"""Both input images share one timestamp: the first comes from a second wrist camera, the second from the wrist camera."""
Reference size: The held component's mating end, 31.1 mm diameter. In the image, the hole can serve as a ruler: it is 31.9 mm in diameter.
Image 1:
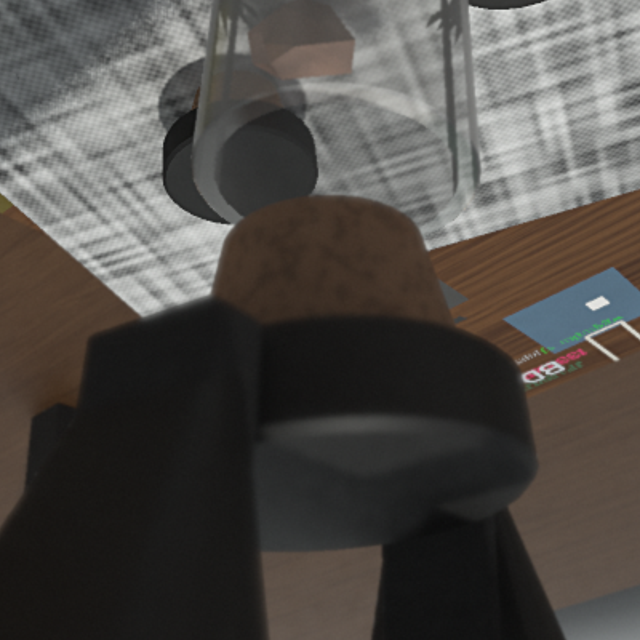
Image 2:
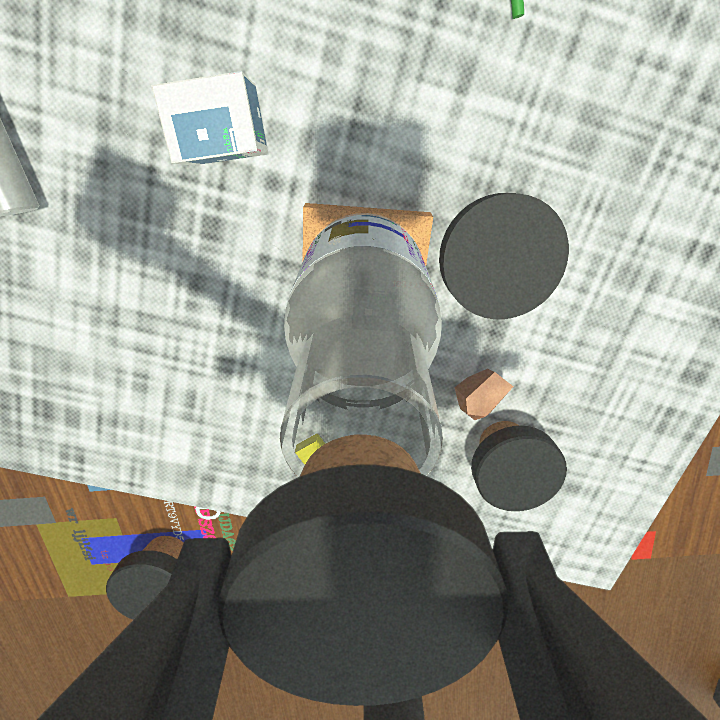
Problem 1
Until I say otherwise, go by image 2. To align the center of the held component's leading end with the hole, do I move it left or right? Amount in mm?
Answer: 0.0 mm
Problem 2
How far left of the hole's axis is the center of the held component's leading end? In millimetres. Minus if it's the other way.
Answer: 0.0
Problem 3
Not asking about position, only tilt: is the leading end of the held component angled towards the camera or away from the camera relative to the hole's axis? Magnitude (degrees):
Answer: Away, 4°
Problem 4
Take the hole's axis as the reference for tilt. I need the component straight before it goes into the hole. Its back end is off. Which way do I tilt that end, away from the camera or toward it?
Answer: Away from the camera.
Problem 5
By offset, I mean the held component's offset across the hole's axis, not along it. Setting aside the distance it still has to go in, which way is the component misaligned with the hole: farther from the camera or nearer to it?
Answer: Farther
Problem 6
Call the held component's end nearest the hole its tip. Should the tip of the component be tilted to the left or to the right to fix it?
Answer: The tip should be tilted to the right.
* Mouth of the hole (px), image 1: [337, 181]
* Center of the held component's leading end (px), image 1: [323, 253]
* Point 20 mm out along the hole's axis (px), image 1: [333, 318]
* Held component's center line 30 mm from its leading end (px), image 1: [336, 489]
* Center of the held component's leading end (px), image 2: [360, 483]
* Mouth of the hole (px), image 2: [361, 444]
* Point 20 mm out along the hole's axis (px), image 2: [360, 513]
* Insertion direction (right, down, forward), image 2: [0.01, -0.50, 0.87]
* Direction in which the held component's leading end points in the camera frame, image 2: [-0.02, -0.43, 0.90]
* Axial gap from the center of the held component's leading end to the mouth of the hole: 10.4 mm
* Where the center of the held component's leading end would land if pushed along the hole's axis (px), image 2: [360, 450]
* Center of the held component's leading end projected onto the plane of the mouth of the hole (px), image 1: [326, 185]
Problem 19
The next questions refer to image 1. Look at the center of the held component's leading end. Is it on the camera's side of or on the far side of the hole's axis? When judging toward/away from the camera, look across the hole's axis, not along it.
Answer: Far side
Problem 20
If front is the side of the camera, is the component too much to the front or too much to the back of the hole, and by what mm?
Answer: Too much to the back, 1.0 mm.
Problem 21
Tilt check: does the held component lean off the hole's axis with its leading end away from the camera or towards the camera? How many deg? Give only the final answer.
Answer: Away, 1°
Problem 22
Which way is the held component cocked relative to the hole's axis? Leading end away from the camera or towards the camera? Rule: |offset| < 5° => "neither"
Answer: neither
